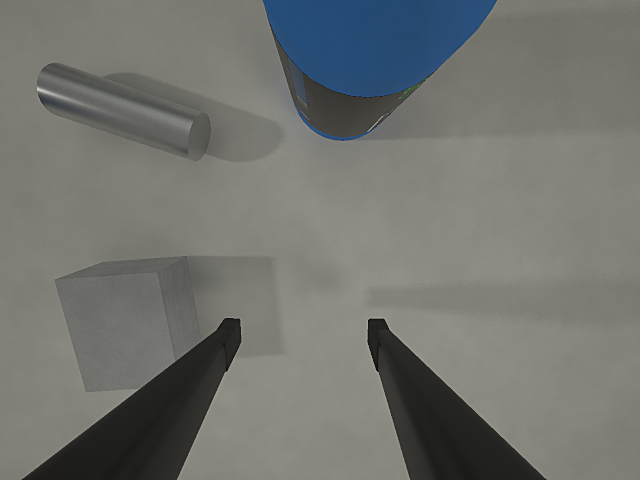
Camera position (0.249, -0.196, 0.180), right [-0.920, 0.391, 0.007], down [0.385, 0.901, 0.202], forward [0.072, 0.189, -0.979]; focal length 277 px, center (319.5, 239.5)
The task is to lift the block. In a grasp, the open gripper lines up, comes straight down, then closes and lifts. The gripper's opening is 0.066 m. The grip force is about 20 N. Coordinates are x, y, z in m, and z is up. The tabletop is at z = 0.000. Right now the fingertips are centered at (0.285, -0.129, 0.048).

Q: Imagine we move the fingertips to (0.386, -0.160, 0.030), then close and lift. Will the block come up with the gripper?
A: Yes

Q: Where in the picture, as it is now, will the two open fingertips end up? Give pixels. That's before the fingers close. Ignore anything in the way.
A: (73, 332) and (185, 332)

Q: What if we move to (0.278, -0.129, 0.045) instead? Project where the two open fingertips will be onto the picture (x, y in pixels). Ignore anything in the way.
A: (255, 322) and (380, 322)

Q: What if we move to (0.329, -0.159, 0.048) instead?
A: (138, 313) and (267, 313)

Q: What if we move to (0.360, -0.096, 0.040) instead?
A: (155, 416) and (267, 416)

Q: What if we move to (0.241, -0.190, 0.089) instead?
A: (246, 188) and (451, 189)

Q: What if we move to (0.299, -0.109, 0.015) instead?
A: (250, 338) and (351, 338)

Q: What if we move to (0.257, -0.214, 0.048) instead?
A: (215, 152) and (359, 152)

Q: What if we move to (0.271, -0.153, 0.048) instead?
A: (246, 280) and (377, 280)

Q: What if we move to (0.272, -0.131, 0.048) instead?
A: (262, 318) and (389, 318)
